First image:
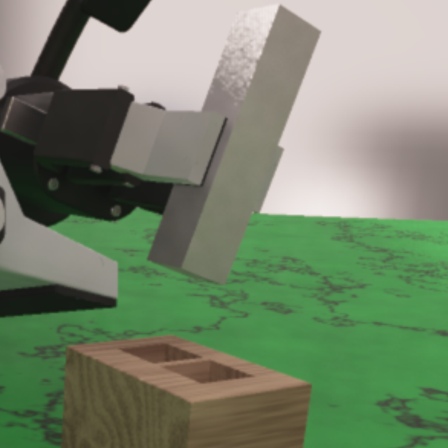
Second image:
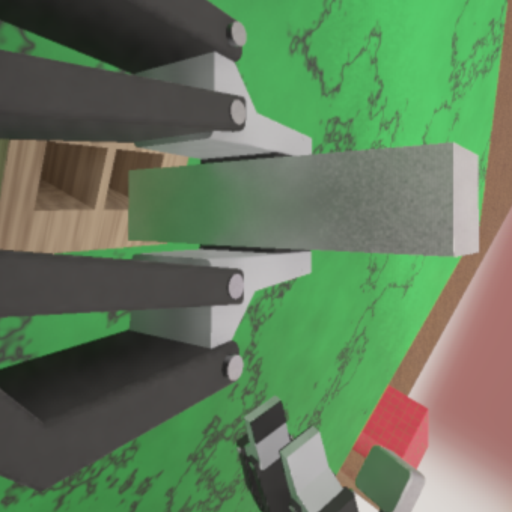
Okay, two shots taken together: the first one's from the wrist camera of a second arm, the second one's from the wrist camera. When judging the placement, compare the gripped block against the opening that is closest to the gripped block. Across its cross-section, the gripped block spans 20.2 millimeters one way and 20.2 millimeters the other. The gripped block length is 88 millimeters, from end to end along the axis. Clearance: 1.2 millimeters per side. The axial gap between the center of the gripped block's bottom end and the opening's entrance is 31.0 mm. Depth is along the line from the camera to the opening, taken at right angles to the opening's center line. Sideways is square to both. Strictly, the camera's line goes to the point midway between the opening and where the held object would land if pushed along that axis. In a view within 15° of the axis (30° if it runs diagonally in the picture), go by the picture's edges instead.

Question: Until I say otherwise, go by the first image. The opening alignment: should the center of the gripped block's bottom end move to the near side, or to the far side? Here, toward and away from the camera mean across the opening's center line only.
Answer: Far side

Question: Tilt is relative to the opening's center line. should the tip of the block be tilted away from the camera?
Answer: yes

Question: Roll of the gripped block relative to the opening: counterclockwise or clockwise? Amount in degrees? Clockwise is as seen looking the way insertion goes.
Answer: 2° clockwise

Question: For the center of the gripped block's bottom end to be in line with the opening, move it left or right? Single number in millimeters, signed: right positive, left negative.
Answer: -6

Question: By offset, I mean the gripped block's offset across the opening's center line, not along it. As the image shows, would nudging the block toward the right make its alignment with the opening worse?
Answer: Yes
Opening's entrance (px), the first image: (159, 353)
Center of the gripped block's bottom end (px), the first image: (185, 272)
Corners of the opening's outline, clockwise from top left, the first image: (117, 348), (165, 343), (204, 357), (153, 363)
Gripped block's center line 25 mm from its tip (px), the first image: (210, 203)
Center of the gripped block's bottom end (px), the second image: (154, 206)
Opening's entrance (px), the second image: (72, 177)
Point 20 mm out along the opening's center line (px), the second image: (108, 197)
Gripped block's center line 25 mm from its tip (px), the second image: (217, 205)
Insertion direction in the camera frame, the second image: [-0.74, -0.33, 0.58]
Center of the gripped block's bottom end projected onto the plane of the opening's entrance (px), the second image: (96, 176)
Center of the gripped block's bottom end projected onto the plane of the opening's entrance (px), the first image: (177, 358)

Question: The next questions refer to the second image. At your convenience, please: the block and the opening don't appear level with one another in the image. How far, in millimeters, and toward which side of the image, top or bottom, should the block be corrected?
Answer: Toward the bottom, 4 mm

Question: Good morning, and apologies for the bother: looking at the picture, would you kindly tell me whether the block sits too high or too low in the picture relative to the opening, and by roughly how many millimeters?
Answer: Too high, by 4 mm
